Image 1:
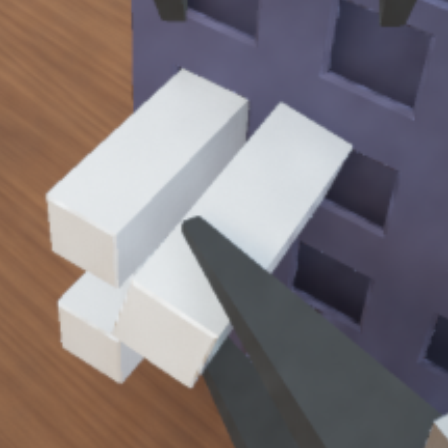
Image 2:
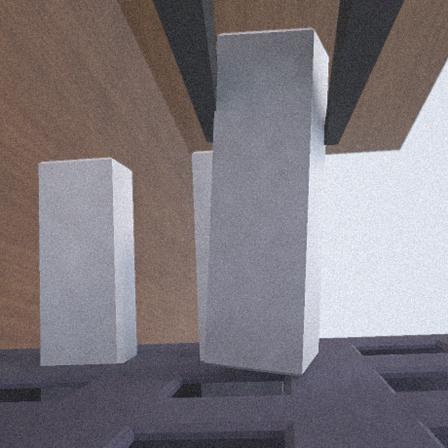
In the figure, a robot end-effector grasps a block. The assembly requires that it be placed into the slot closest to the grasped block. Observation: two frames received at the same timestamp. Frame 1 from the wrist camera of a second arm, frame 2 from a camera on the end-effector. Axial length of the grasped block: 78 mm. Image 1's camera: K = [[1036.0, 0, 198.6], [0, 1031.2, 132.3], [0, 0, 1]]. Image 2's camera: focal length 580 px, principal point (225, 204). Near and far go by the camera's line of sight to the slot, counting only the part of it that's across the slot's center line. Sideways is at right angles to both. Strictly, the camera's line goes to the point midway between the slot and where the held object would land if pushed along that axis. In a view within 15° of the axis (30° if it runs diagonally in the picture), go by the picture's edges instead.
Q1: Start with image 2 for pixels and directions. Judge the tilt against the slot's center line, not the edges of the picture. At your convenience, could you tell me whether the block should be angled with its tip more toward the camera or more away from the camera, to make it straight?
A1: Toward
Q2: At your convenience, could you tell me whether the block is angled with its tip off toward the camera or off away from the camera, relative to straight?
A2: Away
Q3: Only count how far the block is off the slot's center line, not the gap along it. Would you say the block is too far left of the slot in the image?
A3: No
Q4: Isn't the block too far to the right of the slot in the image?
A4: Yes
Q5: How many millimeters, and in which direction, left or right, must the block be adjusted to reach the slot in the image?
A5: 9 mm, left
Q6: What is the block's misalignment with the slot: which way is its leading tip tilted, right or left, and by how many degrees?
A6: Left, 4.9 degrees
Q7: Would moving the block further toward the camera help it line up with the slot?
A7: Yes
